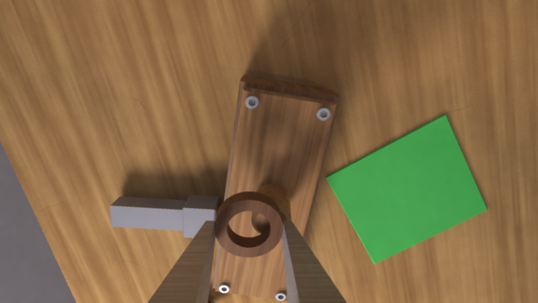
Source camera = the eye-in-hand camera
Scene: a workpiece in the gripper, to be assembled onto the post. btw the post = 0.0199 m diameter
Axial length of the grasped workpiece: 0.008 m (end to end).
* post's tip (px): [271, 222]
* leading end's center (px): [249, 219]
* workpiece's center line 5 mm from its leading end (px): [249, 225]
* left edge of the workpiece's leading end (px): [216, 218]
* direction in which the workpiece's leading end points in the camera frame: [-0.04, -0.39, 0.92]
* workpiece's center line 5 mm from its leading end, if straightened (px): [248, 225]
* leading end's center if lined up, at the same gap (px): [271, 223]
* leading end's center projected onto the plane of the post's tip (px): [249, 218]

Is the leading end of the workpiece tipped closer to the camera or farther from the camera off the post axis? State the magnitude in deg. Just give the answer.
farther, 1 degree

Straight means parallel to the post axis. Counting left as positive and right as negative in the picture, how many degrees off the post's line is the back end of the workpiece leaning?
-4°

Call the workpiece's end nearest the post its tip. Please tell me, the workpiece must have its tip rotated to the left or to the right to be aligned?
To the right.

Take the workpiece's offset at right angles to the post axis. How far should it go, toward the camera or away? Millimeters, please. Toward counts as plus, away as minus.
-1.4 mm

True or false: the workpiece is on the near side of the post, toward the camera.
True
